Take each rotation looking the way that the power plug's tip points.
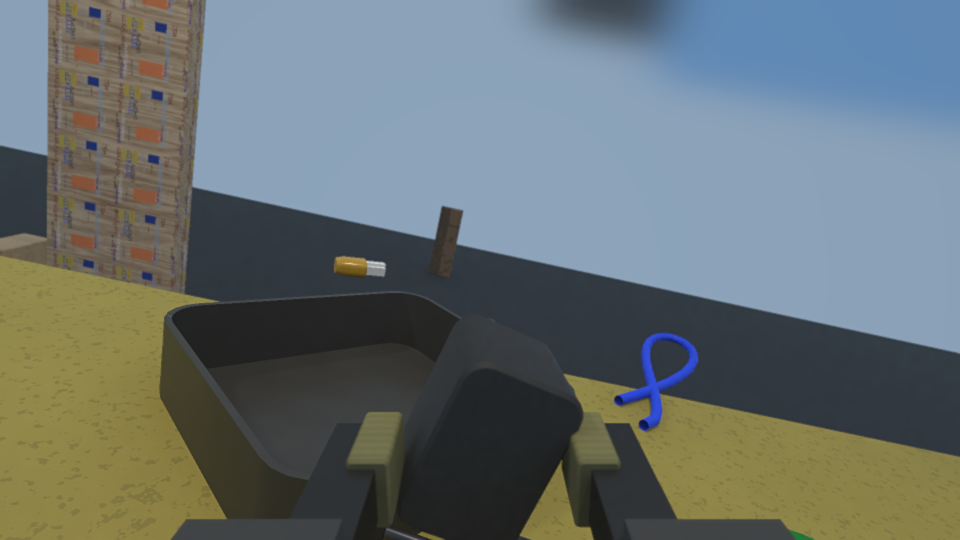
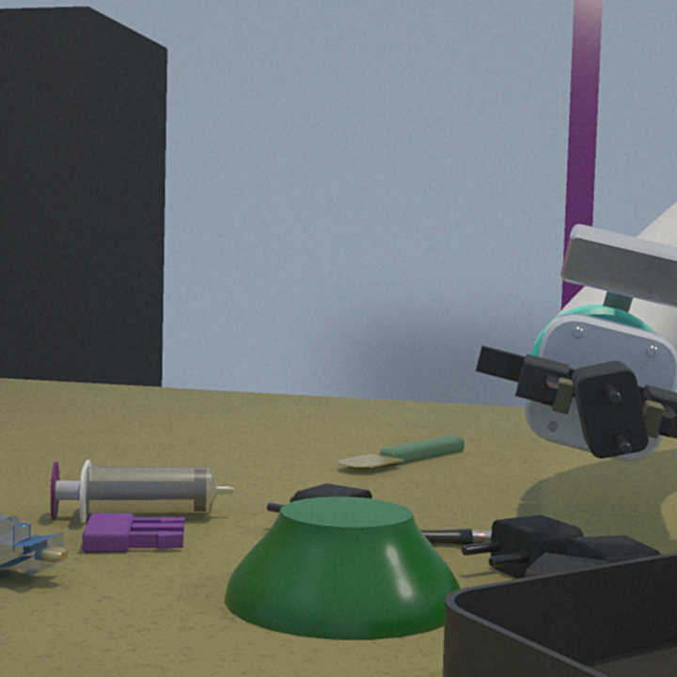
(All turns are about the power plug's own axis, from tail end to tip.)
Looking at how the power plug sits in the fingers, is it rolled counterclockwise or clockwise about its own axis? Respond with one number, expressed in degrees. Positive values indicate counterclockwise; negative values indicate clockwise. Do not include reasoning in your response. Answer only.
-26
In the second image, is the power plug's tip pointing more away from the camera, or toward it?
Toward
